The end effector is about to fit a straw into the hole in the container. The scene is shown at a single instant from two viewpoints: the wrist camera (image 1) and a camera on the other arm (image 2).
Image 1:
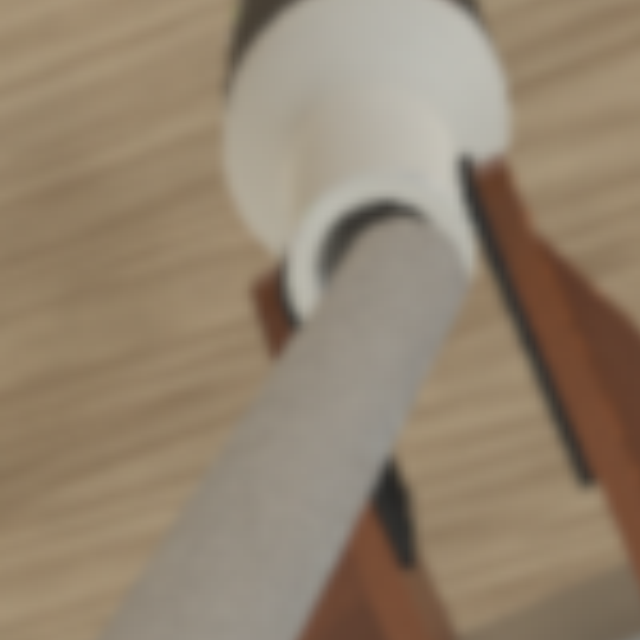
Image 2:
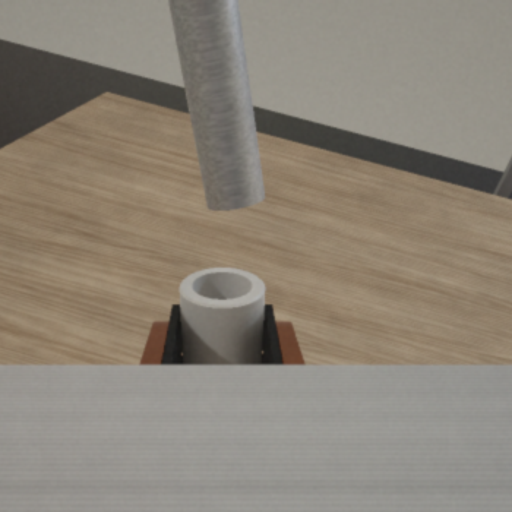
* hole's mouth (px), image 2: (222, 285)
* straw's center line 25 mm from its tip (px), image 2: (208, 34)
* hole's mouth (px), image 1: (379, 265)
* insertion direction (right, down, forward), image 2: [0.00, 0.81, 0.58]

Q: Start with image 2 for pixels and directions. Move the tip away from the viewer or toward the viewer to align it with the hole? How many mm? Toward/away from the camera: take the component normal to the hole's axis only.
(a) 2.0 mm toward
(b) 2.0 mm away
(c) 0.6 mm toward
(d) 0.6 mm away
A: a

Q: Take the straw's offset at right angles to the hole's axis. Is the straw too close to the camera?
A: No.
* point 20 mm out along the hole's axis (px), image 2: (222, 174)
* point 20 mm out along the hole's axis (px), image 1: (388, 337)

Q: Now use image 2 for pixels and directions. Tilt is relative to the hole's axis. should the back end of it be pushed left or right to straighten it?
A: right

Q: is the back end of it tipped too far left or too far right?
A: left
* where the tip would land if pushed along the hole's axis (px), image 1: (396, 231)

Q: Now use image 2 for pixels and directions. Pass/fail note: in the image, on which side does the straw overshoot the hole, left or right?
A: Right

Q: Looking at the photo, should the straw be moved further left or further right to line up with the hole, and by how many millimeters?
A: Further left, 2.3 mm
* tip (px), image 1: (403, 282)
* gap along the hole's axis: 14.8 mm
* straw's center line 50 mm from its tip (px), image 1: (280, 498)
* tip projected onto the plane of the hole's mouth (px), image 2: (234, 280)
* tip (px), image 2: (236, 201)

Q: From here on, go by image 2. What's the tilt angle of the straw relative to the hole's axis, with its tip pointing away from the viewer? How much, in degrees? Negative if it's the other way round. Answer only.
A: -5

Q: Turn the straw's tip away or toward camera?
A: away
